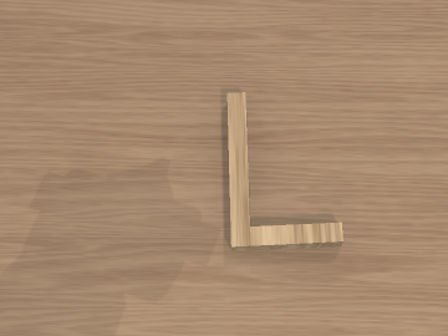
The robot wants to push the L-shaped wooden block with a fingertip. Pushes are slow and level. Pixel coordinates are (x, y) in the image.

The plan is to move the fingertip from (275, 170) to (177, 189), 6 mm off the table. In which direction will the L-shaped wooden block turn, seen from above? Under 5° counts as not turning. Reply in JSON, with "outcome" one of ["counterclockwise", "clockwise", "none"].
{"outcome": "counterclockwise"}

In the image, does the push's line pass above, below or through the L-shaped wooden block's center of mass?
Above it

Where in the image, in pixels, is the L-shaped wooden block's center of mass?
(259, 193)
